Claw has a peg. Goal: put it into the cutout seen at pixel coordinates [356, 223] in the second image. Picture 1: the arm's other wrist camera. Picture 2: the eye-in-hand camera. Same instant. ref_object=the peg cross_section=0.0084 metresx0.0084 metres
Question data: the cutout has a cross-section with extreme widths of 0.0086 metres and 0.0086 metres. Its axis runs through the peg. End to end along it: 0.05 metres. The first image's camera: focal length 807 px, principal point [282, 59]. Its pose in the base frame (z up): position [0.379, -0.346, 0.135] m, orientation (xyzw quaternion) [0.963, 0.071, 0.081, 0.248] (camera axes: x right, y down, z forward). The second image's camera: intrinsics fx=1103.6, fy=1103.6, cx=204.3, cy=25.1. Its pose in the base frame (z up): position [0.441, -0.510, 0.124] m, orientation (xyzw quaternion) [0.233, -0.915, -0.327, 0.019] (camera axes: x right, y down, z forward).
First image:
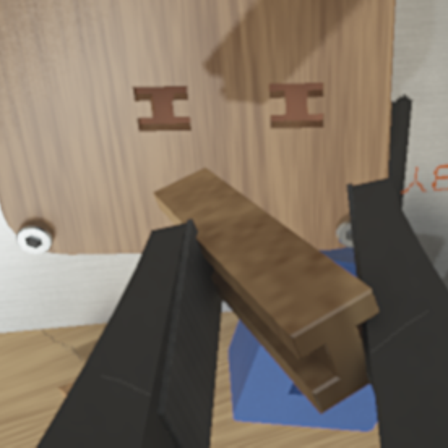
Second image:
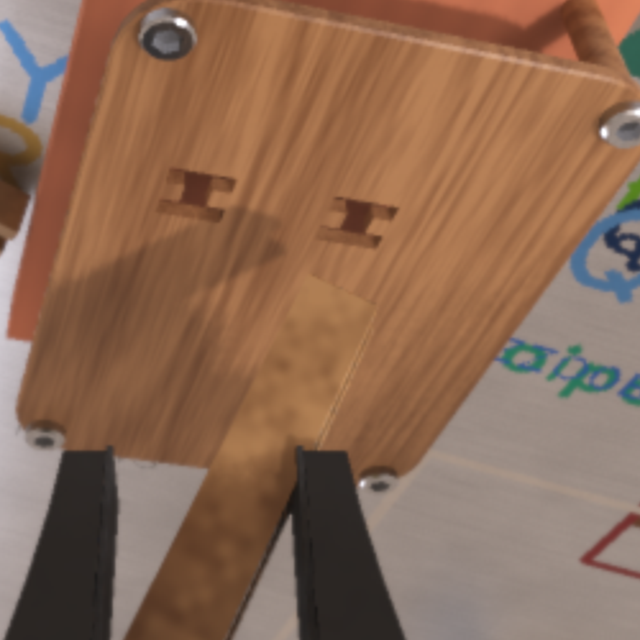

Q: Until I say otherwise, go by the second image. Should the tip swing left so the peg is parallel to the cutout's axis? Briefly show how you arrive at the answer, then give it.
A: Tip at [341, 302]
30 mm back along its center line: [219, 557]
If it were straight, that would be at [372, 570]
The difference has a component of 156.6 px left
At about 10.32 px/mm, that's 156.6 / 10.32 = 15.2 mm
Its back end leans asin(15.2 / 30) = 30° that way, so its tip points right
=> yes

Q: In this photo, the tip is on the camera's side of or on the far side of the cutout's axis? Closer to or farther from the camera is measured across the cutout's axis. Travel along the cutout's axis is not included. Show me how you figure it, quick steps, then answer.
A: The second image: tip at [341, 302], cutout at [356, 223]
The first image: tip at [189, 204], cutout at [162, 109]
Let g be the gap along the axis, d the offset away from the second image's camera, and s the offset to the right in the second image
s ≈ -2.9 mm
In the second image it looks 8.6 mm out along the axis: 0.77 g + 0.64 d + 0.01 s = 8.6
In the first image it looks 12.6 mm out along the axis: 0.56 g - 0.63 d + 0.54 s = 12.6
Solving: g = 17.2 mm, d = -7.2 mm
=> camera's side

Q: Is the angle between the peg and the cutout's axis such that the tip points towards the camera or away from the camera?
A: towards

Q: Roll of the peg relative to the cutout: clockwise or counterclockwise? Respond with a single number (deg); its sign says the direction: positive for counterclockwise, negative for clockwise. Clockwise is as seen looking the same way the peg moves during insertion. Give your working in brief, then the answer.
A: Across its tip, its midline runs from [308, 286] to [375, 318]
Matched to the cutout, that would run from [309, 283] to [374, 321]
So it's rolled about 14° counterclockwise
=> +14

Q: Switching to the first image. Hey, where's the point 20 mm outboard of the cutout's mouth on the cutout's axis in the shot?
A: [143, 188]

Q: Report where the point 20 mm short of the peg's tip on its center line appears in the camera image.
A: [234, 247]

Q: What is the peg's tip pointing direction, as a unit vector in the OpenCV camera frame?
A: [-0.38, -0.10, 0.92]

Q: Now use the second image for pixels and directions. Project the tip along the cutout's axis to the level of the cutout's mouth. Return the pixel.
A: [328, 188]

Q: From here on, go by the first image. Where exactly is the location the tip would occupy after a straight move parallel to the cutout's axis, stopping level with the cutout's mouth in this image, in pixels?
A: [199, 136]
